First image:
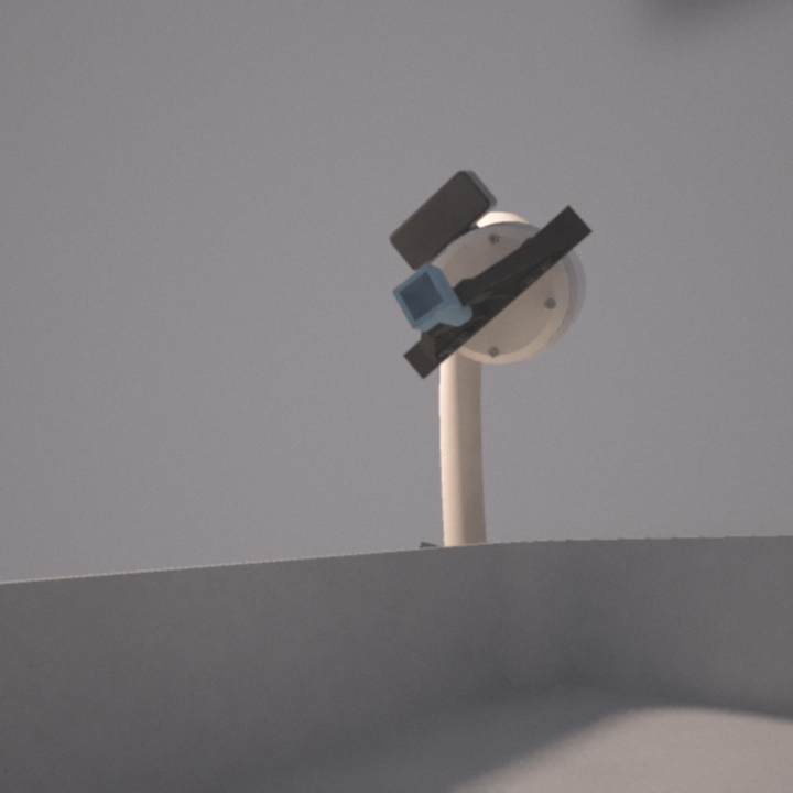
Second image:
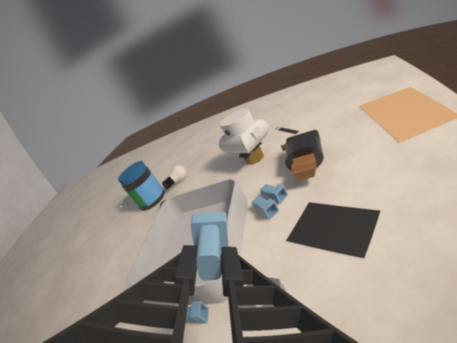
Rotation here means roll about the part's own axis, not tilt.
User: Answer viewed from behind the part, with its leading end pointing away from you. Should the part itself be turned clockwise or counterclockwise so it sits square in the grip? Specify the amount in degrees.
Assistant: 7 deg clockwise
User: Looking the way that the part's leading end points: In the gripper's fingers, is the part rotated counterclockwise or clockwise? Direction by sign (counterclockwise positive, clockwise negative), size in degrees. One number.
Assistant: 7
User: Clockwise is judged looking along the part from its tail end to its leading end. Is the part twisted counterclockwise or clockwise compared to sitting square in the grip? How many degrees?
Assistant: 7 deg counterclockwise
